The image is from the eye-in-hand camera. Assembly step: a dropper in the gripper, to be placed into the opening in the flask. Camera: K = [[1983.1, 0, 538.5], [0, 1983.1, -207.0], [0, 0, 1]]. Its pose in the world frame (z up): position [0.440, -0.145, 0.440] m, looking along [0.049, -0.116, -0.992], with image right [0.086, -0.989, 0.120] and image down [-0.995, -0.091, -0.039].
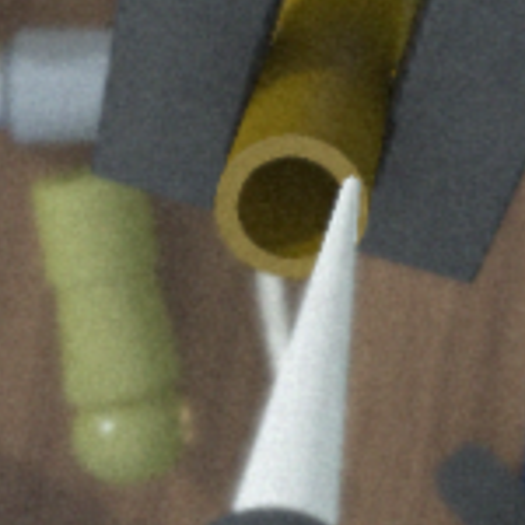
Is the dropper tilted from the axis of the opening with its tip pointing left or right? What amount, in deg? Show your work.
Tip at [352, 184]
30 mm back along its center line: [303, 428]
If it were straight, that would be at [302, 420]
The difference has a component of 2.5 px right
At about 20.59 px/mm, that's 2.5 / 20.59 = 0.1 mm
Its rear end leans asin(0.1 / 30) = 0° that way
Answer: 0°
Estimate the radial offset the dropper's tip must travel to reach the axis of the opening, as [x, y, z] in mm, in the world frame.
[-2.5, 3.8, -0.9]
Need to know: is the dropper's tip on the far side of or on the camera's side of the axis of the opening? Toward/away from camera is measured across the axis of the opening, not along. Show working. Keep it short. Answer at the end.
Tip at [352, 184], opening at [291, 207]
Gap along the axis ≈ 1.8 mm
Pushed straight in, it lands at [354, 174]
Its miss has a component of 46.7 px towards the camera
Scale that way ≈ 14.66 px/mm
Offset = 46.7 / 14.66 = 3.2 mm
Answer: Camera's side
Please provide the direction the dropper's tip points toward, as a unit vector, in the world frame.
[0.25, -0.08, -0.97]
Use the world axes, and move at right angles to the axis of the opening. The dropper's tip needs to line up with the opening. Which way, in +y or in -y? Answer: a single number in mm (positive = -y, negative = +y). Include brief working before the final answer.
Move right ≈ -3.4 mm, along [-0.15, -0.99, 0.05]
Move away from the camera ≈ 3.2 mm, along [-0.96, 0.14, -0.24]
y: -3.4 × -0.99 + 3.2 × 0.14 = 3.8 mm
Answer: -3.8
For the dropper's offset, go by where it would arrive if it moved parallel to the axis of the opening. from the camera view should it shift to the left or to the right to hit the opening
to the left
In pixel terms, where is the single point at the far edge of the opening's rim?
[279, 257]
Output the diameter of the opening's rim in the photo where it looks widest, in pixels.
110 px
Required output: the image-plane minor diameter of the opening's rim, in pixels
102 px
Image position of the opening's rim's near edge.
[303, 157]
